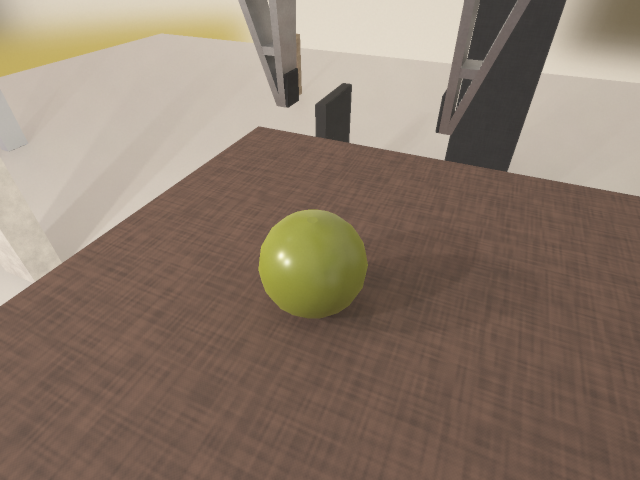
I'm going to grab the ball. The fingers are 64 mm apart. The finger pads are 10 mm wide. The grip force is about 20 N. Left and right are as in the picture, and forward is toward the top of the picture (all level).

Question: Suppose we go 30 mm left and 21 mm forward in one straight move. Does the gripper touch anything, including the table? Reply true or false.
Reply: false
